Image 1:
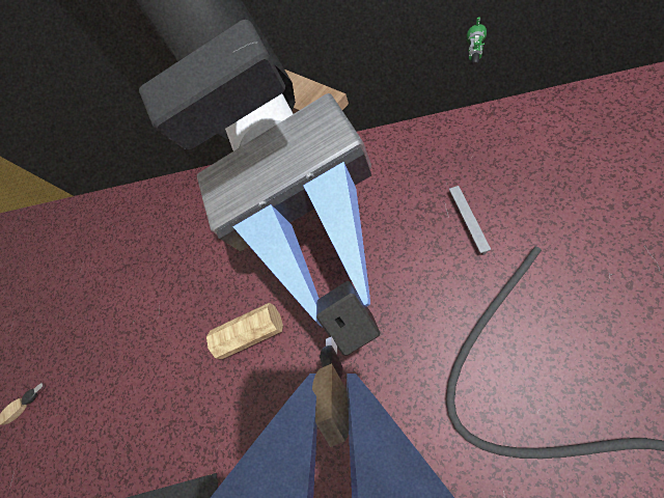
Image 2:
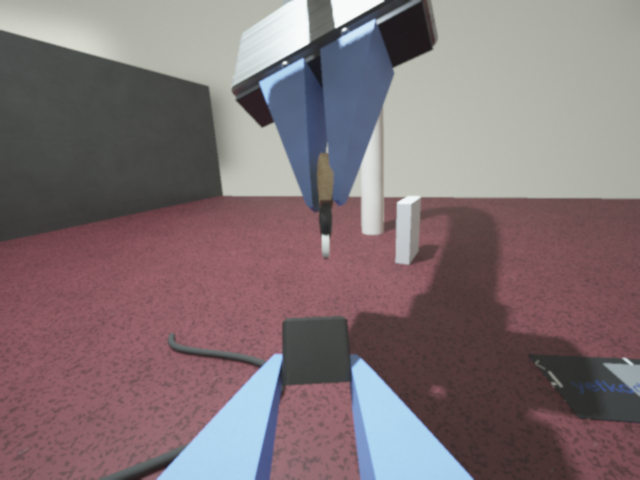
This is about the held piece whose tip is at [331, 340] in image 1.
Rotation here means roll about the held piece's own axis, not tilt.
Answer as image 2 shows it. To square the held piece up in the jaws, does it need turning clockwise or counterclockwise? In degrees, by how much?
26° counterclockwise
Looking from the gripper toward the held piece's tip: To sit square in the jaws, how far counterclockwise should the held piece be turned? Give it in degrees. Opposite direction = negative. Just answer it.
-26
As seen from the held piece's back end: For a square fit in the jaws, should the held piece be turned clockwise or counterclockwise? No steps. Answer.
Clockwise
